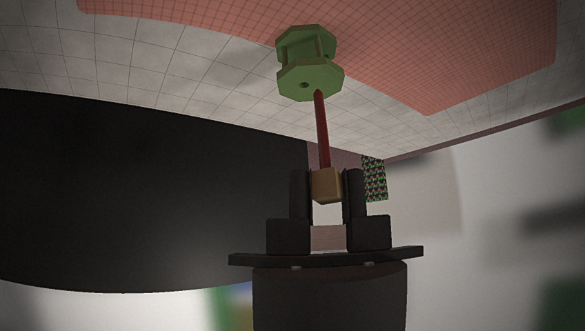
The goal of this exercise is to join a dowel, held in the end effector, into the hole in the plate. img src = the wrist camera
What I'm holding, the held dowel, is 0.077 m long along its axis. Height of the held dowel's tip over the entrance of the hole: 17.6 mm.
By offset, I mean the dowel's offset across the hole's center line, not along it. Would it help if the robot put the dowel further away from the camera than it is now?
Yes
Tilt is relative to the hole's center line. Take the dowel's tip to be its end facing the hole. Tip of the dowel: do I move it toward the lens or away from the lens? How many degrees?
Toward the lens, 11.5°
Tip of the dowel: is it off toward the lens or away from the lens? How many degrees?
Away from the lens, 11.5°
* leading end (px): (317, 90)
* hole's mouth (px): (304, 85)
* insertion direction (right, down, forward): [-0.06, -0.97, 0.23]
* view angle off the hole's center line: 56.4 deg
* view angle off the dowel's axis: 46.5 deg
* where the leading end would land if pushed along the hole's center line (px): (314, 70)
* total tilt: 11.5 deg
